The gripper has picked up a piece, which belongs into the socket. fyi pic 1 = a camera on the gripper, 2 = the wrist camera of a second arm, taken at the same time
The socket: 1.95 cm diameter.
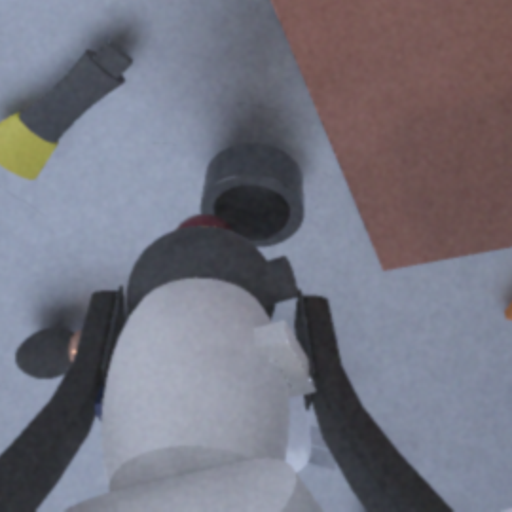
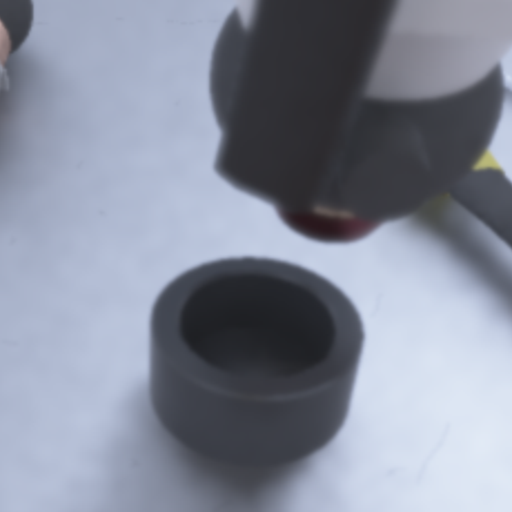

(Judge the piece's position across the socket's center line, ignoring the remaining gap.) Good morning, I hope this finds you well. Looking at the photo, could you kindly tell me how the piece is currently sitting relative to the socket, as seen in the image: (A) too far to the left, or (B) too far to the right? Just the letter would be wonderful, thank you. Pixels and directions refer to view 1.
A
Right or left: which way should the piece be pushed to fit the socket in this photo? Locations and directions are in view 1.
It should be pushed to the right.
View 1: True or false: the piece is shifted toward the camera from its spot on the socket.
True
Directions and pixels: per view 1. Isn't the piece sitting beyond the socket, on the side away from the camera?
No
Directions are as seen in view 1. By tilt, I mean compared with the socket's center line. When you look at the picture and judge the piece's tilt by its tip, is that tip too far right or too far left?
The tip is too far left.
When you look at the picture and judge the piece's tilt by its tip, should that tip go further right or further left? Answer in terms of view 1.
The tip should go further right.
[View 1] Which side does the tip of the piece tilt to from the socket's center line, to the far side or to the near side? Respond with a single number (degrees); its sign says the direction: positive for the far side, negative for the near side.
4
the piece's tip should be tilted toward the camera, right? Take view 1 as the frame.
yes
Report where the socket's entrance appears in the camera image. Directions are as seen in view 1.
(251, 213)
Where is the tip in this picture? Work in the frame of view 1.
(204, 234)
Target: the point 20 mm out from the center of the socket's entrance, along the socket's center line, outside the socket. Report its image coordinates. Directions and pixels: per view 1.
(247, 279)
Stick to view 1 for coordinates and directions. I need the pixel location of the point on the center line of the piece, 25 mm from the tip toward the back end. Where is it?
(200, 326)
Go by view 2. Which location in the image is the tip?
(327, 206)
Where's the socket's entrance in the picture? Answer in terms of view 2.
(258, 320)
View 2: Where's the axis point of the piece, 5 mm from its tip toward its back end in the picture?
(334, 174)
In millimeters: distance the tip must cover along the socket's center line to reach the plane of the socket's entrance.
11.5 mm
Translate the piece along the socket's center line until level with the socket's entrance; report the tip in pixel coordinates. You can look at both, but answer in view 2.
(315, 280)
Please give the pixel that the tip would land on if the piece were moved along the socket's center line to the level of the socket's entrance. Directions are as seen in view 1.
(209, 199)
